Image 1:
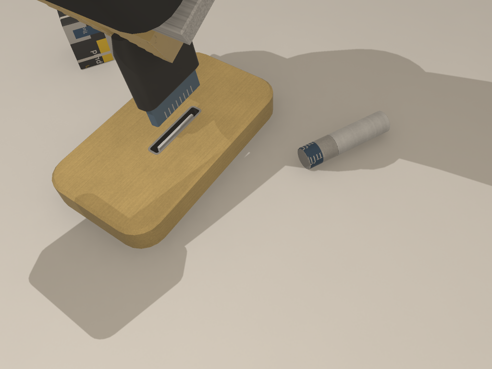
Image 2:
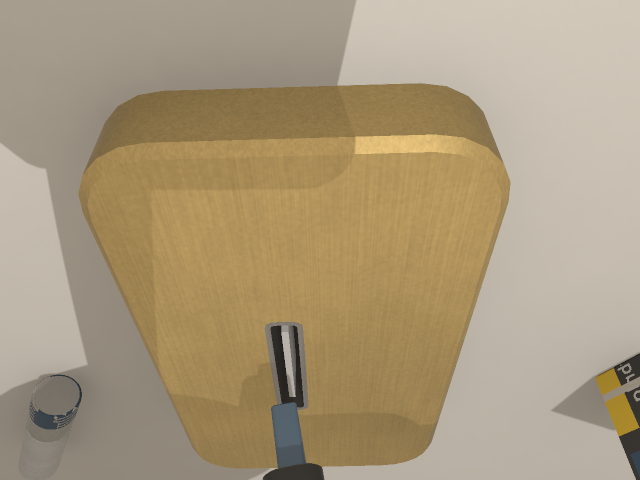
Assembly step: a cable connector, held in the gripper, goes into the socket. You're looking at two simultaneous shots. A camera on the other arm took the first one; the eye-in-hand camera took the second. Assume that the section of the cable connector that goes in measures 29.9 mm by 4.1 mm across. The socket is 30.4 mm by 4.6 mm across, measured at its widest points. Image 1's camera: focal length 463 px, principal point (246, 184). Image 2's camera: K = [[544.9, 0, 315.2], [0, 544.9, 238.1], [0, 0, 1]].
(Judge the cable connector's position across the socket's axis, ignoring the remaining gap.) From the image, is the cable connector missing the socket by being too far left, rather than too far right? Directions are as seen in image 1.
No
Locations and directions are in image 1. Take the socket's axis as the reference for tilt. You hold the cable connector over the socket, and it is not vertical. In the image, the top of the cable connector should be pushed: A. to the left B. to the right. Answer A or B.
B
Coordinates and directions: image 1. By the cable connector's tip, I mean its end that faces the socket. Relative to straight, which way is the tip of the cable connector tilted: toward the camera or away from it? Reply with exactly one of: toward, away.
toward
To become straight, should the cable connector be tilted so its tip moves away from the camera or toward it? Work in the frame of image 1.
It should be tilted so its tip moves away from the camera.
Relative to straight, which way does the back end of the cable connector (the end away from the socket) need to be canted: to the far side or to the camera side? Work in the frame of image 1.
Camera side
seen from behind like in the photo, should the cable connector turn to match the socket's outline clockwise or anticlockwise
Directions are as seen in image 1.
clockwise
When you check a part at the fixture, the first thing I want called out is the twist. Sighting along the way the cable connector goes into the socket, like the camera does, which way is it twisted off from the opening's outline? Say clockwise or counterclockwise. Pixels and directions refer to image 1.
counterclockwise
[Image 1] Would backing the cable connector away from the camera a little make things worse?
Yes
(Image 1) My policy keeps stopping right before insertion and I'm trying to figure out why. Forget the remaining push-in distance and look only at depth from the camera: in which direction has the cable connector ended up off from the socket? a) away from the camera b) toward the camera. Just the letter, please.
a
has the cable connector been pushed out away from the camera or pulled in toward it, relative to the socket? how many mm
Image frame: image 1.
pushed out away from the camera, 3.2 mm
